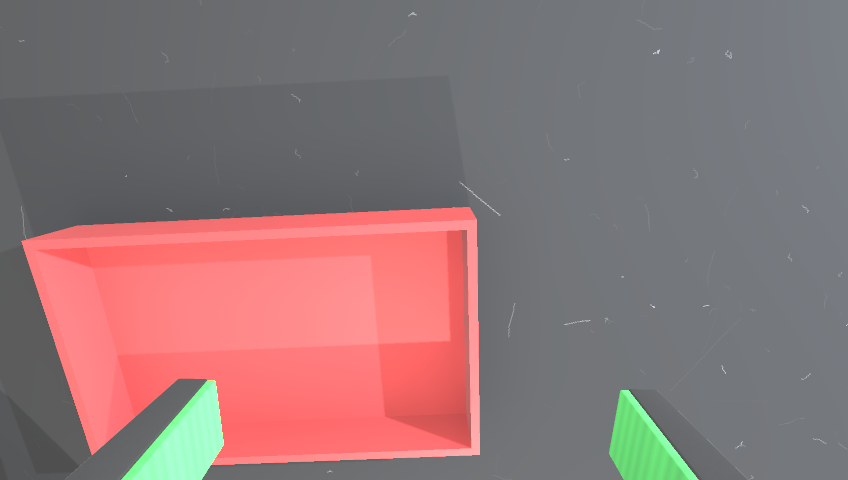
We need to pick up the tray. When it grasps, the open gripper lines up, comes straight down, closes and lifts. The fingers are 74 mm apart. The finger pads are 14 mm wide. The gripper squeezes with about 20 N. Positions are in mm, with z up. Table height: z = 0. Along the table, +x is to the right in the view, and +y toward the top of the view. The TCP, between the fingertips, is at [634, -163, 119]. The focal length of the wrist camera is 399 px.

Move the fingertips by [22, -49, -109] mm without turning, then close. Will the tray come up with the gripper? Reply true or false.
true
